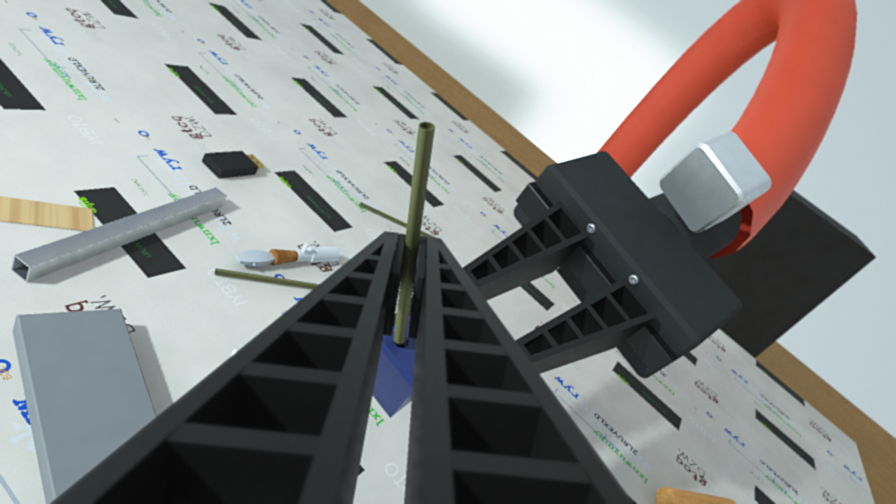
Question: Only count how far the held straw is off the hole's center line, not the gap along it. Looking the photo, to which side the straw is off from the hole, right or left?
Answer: Left
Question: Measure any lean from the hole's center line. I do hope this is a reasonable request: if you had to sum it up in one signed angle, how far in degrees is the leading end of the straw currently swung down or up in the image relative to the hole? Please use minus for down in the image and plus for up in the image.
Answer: -14°
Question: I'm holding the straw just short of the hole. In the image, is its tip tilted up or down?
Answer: Down
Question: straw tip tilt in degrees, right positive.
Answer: 11
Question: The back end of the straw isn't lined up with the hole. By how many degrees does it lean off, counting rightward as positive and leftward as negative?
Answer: -11°
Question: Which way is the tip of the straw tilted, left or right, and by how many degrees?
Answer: Right, 11 degrees
